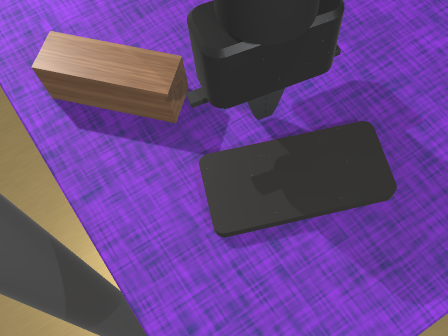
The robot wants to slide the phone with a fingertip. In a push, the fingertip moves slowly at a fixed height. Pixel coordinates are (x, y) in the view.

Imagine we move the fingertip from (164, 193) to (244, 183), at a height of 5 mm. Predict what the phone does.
It slides along with almost no turn.
